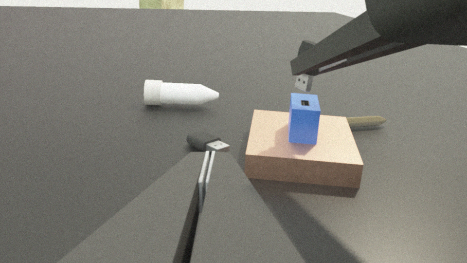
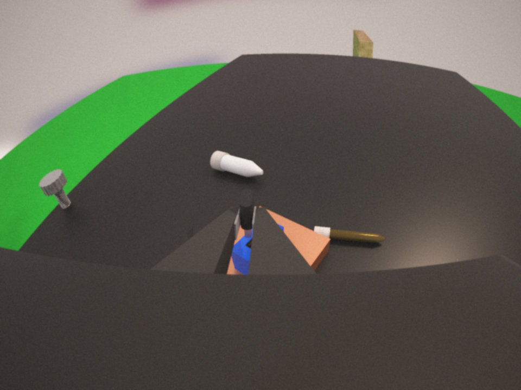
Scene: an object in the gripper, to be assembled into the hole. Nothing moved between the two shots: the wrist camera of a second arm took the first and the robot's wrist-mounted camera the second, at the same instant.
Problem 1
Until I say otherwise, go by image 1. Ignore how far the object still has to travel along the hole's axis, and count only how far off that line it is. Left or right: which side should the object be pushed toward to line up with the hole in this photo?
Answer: right
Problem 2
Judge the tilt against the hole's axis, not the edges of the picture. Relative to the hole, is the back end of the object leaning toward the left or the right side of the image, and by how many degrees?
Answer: Toward the right side, 6 degrees
